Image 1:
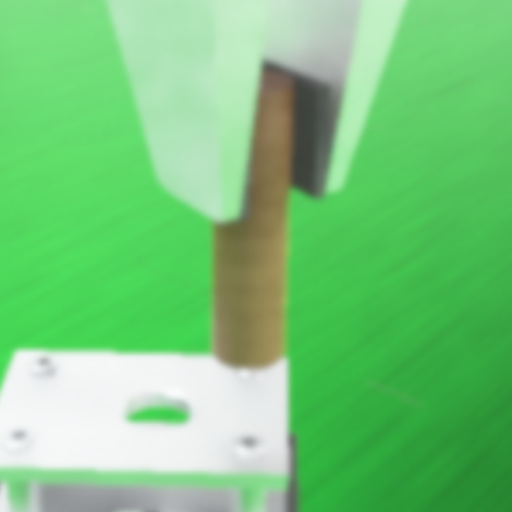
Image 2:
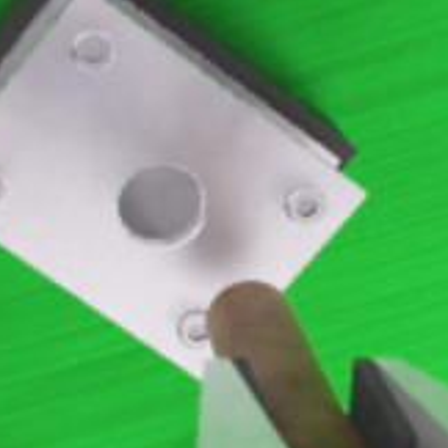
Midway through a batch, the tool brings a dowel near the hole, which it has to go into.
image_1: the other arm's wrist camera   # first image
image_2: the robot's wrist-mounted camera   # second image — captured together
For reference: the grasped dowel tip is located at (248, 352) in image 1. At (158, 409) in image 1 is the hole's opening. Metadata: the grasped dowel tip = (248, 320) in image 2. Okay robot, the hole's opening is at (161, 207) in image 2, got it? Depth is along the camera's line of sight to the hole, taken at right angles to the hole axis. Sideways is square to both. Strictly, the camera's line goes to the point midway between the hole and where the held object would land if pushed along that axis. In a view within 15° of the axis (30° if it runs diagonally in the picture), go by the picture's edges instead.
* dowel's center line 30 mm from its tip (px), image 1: (251, 154)
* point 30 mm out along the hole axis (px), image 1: (153, 226)
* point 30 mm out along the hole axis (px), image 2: (195, 309)
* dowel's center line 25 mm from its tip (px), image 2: (294, 427)
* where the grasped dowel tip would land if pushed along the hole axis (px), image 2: (232, 280)
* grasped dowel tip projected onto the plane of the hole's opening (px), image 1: (246, 420)
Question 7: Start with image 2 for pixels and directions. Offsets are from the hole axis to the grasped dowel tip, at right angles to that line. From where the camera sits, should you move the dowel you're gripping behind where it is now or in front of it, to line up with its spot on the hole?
In front
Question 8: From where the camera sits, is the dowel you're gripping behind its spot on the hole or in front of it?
Behind
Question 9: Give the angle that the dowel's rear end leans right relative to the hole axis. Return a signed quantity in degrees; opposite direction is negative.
0
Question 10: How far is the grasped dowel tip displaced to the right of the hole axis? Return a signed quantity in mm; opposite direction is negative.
4.9
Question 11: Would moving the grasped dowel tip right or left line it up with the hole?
left
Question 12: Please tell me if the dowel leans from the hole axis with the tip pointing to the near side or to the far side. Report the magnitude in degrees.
0°
